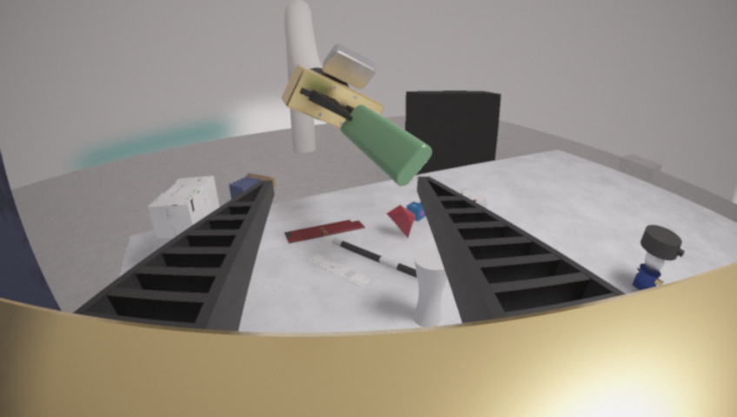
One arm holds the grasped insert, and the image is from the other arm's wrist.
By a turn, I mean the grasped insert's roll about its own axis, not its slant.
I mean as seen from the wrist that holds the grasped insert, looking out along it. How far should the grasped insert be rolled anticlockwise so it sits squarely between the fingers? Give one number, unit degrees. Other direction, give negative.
-13

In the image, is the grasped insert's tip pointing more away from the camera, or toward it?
toward

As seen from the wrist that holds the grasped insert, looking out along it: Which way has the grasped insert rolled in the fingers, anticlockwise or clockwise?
anticlockwise

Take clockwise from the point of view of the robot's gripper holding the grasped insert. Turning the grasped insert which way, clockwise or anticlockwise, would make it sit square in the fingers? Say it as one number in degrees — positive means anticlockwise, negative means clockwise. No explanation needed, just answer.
-13

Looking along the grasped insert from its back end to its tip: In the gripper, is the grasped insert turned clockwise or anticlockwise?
anticlockwise
